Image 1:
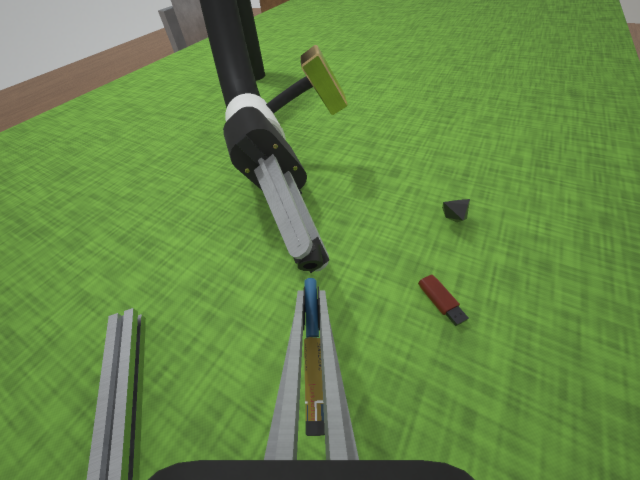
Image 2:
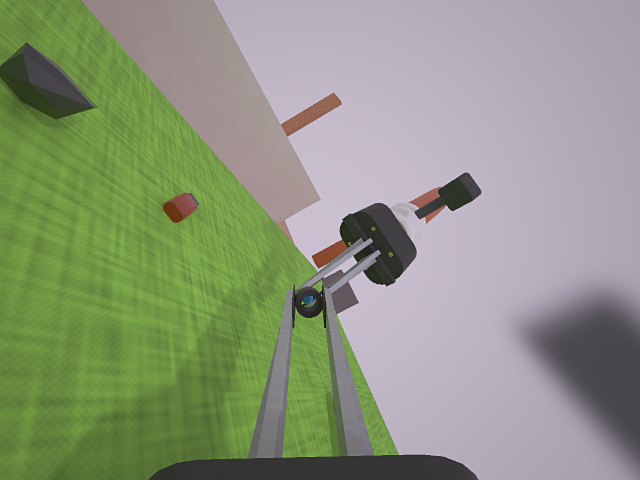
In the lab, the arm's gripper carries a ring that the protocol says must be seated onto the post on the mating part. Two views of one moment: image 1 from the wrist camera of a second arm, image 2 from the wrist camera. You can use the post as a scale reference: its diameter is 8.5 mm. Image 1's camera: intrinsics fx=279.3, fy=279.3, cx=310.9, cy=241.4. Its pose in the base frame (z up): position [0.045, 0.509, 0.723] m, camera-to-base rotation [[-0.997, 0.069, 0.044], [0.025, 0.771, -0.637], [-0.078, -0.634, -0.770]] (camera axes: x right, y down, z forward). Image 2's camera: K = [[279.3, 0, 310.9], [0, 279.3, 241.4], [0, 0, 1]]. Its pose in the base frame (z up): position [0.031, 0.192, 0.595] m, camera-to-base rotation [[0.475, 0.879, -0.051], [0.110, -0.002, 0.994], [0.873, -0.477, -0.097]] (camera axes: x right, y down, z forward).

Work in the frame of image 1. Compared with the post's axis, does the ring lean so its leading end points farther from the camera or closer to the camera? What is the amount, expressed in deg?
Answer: farther, 2°
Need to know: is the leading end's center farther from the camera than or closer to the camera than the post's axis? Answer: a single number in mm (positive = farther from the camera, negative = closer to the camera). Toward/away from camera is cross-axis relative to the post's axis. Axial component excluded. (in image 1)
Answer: -0.5
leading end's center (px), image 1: (310, 266)
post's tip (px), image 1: (310, 279)
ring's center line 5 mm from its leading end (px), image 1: (309, 259)
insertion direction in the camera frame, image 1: [0.04, 0.86, -0.51]
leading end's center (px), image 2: (308, 299)
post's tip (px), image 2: (307, 298)
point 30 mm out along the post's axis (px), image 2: (307, 304)
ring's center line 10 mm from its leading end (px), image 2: (309, 302)
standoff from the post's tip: 10.6 mm
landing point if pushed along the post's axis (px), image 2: (307, 297)
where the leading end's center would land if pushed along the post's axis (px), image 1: (310, 279)
